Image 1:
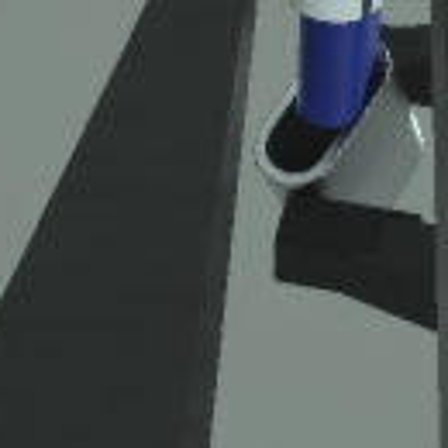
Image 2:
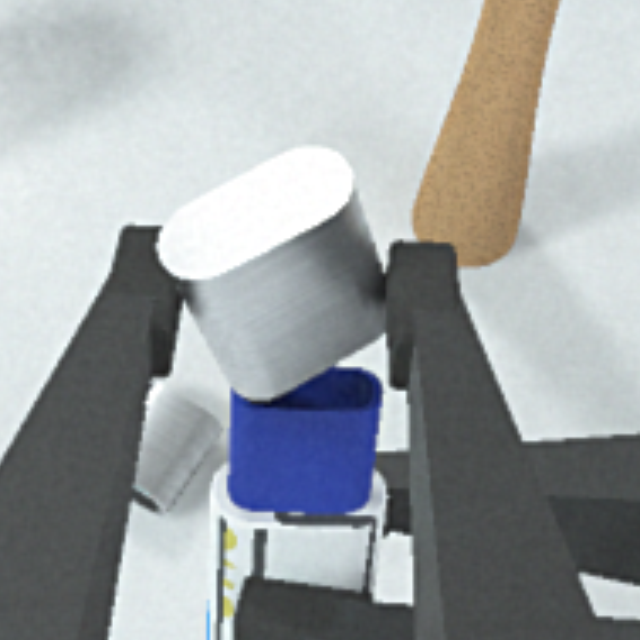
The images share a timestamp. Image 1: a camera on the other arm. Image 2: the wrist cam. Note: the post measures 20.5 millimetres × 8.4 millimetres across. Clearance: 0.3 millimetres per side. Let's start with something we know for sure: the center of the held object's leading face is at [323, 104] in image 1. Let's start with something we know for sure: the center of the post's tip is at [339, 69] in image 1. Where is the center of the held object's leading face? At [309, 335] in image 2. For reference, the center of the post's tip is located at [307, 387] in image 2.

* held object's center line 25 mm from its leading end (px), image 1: [360, 182]
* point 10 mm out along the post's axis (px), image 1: [336, 121]
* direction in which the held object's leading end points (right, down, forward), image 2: [0.21, 0.71, 0.67]
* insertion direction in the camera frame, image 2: [-0.09, 0.85, 0.52]
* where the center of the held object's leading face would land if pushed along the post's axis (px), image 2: [306, 376]
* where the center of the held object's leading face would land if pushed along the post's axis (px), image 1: [325, 66]
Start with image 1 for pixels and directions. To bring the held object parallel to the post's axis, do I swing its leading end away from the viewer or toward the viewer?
away
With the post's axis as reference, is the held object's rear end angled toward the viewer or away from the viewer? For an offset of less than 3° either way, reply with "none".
away
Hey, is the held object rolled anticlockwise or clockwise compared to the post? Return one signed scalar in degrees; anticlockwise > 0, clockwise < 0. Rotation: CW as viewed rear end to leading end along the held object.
23
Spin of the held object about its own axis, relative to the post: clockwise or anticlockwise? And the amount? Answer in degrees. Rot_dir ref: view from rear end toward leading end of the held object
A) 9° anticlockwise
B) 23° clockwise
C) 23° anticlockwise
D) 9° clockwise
C
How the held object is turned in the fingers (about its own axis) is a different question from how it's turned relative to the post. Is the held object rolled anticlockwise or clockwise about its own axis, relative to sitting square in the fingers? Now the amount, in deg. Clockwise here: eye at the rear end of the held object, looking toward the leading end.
anticlockwise, 27°
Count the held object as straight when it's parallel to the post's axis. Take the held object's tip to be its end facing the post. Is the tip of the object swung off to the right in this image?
No.
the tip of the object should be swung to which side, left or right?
right
